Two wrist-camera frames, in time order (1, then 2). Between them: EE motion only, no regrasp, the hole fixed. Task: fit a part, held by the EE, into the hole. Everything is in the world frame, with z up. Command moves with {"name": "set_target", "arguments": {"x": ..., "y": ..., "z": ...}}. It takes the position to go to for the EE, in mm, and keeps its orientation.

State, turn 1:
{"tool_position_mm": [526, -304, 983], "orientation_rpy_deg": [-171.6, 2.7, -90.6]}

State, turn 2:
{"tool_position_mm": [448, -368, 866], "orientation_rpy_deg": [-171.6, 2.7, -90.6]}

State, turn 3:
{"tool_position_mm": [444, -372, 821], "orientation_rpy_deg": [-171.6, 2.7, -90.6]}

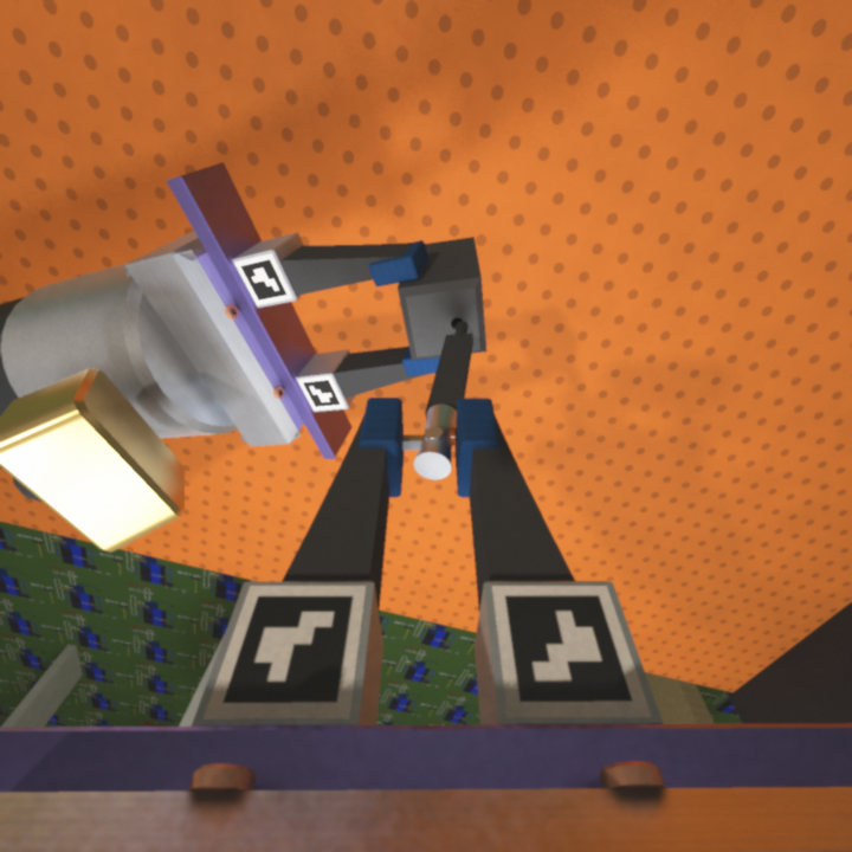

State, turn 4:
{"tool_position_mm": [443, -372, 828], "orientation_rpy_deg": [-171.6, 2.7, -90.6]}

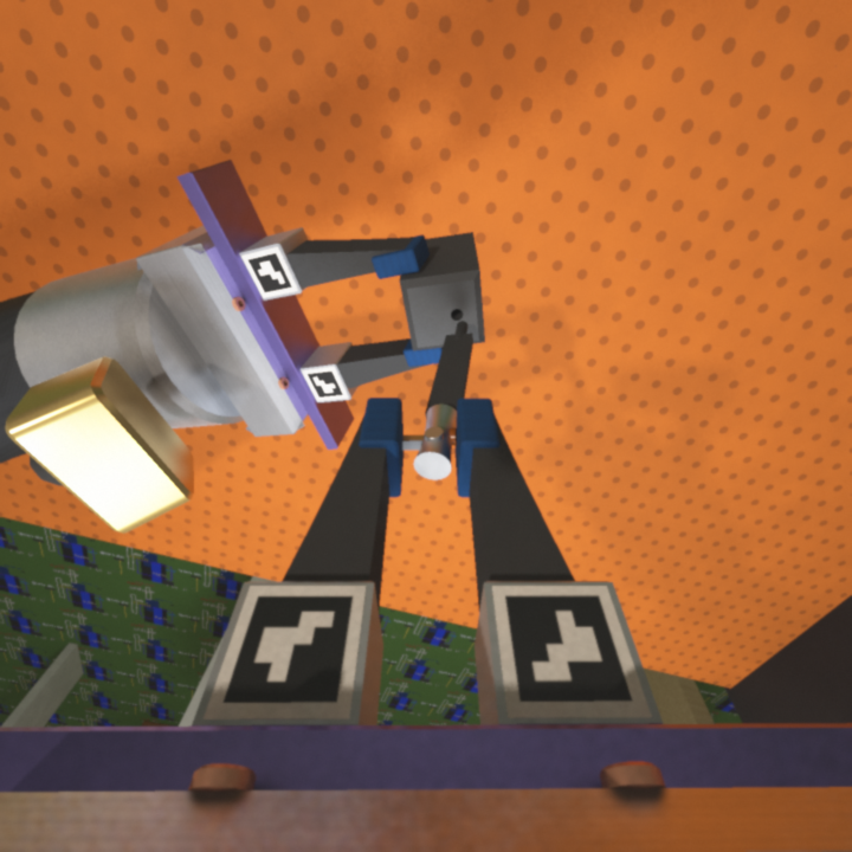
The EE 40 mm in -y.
{"name": "set_target", "arguments": {"x": 443, "y": -412, "z": 828}}
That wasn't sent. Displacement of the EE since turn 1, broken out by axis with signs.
[-83, -68, -155]
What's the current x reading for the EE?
443
